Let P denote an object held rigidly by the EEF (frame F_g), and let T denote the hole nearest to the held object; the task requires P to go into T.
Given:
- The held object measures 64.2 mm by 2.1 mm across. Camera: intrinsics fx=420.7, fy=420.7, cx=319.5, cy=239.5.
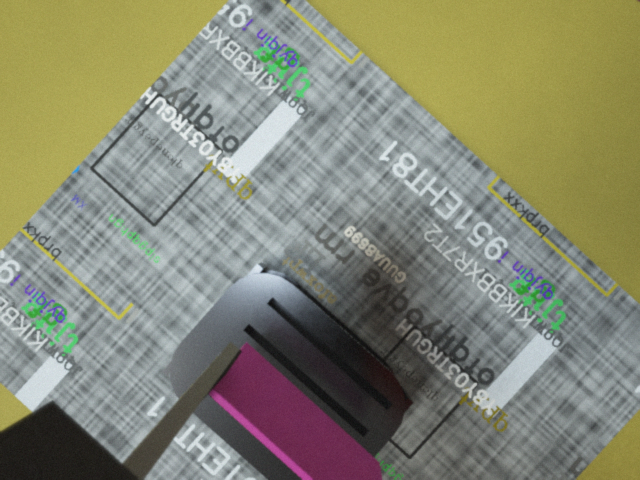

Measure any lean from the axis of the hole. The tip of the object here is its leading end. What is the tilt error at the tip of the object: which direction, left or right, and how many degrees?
Right, 2°
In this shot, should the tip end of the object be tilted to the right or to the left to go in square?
It should be tilted to the left.
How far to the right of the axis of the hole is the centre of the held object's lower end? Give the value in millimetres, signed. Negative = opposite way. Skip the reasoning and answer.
+2.5
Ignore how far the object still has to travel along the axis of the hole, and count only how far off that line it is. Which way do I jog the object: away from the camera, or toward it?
toward
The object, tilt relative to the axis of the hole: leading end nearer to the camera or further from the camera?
Nearer
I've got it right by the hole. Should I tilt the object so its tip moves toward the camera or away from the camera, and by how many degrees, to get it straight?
Tip away from the camera, 3°
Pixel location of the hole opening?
x=306, y=380
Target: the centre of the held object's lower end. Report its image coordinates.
x=311, y=404
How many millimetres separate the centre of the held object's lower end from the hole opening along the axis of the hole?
20.8 mm
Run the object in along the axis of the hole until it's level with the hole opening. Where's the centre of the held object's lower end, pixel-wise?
x=312, y=384
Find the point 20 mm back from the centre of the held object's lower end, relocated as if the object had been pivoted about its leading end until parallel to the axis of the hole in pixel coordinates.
x=309, y=429
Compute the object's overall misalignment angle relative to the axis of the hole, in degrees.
4
